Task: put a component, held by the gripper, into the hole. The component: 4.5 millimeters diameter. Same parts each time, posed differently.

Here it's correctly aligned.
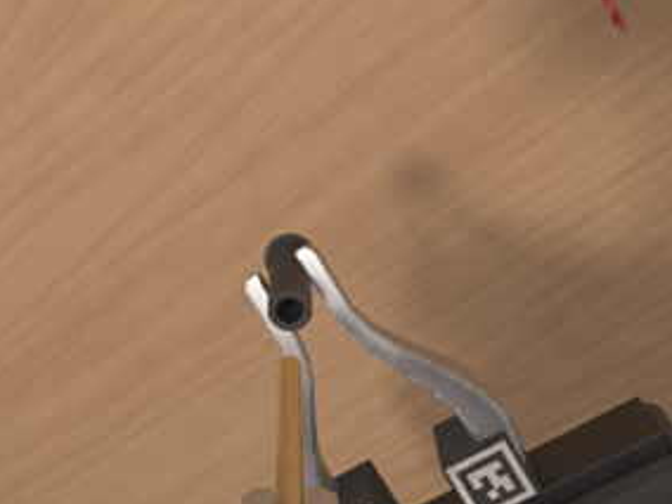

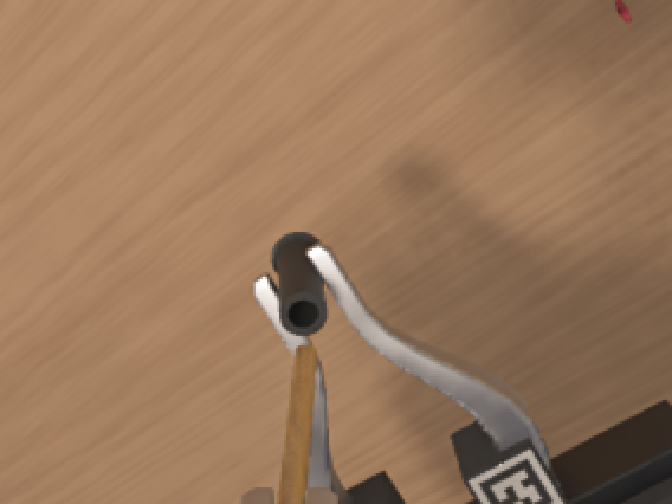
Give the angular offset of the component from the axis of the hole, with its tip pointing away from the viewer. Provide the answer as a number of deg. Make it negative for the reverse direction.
-3.5
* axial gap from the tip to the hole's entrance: 10.3 mm

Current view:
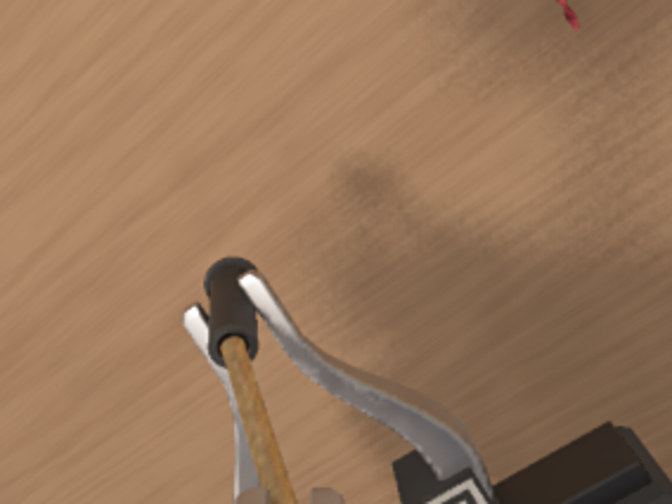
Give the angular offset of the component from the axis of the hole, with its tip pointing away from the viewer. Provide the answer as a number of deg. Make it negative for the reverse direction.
-7.2
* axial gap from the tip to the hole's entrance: 3.4 mm

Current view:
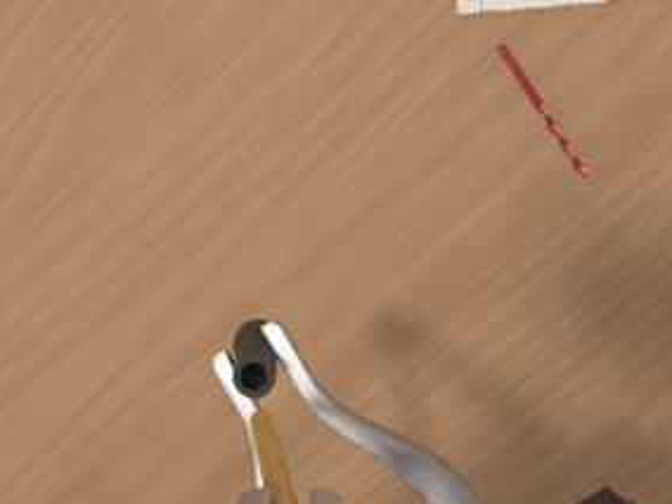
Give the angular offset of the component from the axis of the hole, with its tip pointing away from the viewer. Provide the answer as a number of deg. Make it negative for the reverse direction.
1.1
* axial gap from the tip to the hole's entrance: 25.9 mm

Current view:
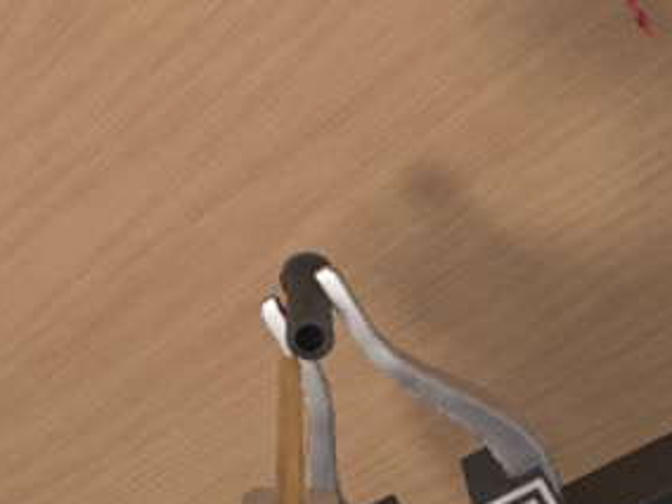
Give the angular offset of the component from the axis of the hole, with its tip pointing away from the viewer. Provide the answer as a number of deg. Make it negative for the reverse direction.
0.0
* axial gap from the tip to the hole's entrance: 7.2 mm

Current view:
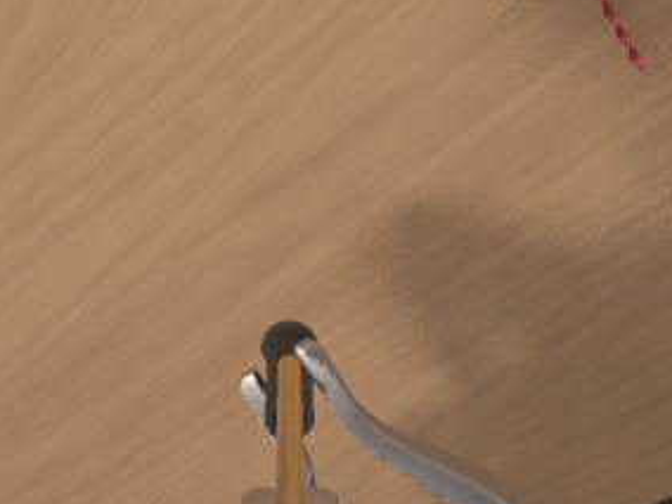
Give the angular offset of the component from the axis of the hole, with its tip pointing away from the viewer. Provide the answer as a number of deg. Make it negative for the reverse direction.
0.0
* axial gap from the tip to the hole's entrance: 0.2 mm

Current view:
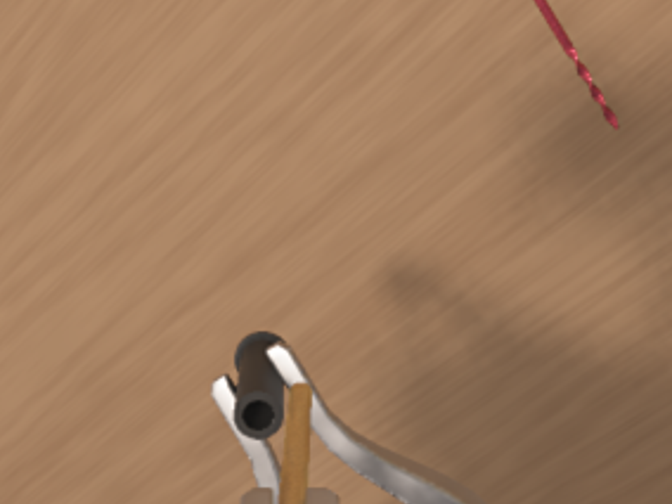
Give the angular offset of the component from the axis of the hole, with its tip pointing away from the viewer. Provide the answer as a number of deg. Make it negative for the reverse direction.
0.0
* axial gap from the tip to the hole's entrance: 1.7 mm
